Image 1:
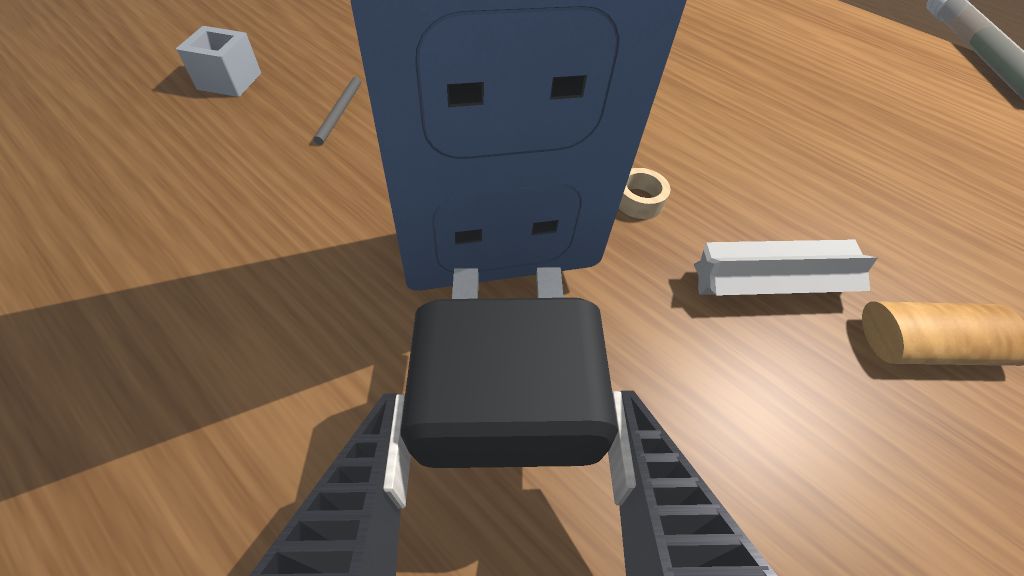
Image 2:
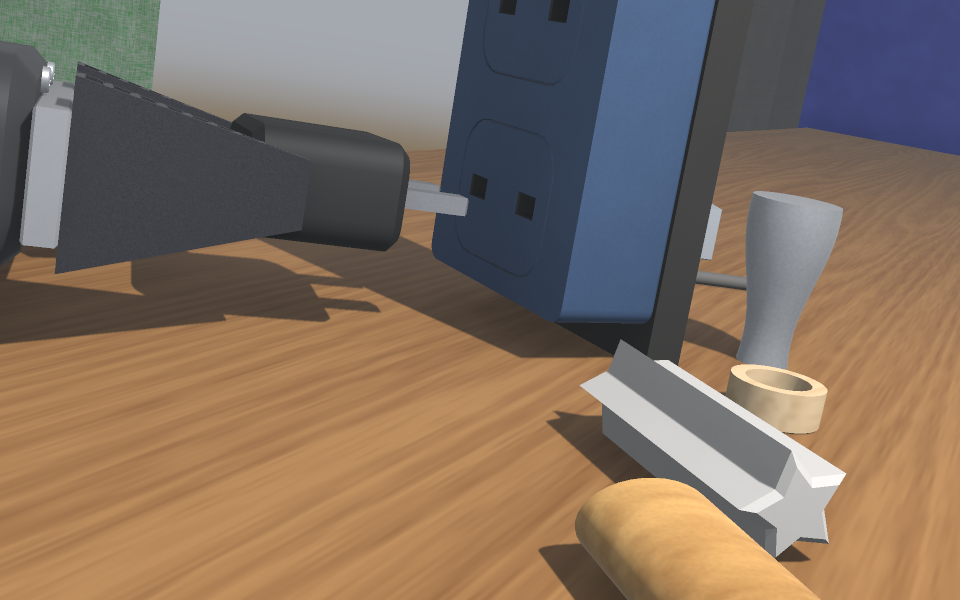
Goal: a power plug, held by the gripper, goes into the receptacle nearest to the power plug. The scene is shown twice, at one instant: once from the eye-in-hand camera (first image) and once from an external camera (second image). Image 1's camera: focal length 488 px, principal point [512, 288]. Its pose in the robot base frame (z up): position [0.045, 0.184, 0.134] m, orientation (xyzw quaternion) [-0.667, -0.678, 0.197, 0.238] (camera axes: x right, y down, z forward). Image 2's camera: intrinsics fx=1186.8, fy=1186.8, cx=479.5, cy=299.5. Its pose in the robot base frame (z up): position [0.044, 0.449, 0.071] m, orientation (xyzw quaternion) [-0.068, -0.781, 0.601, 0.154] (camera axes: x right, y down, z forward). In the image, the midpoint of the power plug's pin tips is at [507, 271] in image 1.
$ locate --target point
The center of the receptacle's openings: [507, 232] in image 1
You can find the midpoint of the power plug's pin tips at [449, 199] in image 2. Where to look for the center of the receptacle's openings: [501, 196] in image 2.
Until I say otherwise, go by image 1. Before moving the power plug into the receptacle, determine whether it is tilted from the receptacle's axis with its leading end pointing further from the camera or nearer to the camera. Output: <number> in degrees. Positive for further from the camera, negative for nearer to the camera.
4
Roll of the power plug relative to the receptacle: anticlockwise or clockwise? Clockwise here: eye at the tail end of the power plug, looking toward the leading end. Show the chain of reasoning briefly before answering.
Across its leading end, its midline runs from [454, 272] to [559, 270]
Matched to the receptacle, that would run from [454, 270] to [559, 272]
So it's rolled about 3° anticlockwise
So: anticlockwise
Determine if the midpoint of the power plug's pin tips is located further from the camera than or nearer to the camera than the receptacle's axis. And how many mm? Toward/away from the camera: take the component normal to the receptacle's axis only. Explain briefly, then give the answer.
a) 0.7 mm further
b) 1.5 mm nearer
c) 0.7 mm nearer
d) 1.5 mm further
Image 1: leading end at [507, 271], receptacle at [507, 232]
Image 2: leading end at [449, 199], receptacle at [501, 196]
Let g be the gap along the axis, d the offset away from image 1's camera, and s the offset to the right in image 1
s ≈ -2.8 mm
In image 1 it looks 10.1 mm out along the axis: 0.76 g + 0.65 d + 0.01 s = 10.1
In image 2 it looks 1.6 mm across the axis (down is positive): 1.0 d - 0.05 s = 1.6
Solving: g = 12.1 mm, d = 1.5 mm
So: d
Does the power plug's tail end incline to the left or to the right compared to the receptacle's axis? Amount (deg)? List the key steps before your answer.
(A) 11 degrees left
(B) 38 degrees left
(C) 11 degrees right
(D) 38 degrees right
Leading end at [507, 271]
30 mm back along its center line: [508, 371]
If it were straight, that would be at [533, 371]
The difference has a component of 24.1 px to the left
At about 4.28 px/mm, that's 24.1 / 4.28 = 5.6 mm
Its tail end leans asin(5.6 / 30) = 11° that way, so its leading end points to the right
So: A
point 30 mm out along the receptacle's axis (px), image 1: [532, 321]
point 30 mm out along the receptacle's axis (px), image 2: [384, 186]
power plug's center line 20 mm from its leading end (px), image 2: [365, 187]
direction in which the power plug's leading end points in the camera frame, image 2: [0.94, 0.10, 0.34]
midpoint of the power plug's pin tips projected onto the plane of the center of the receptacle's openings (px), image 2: [494, 202]
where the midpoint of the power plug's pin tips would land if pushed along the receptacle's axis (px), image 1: [498, 238]
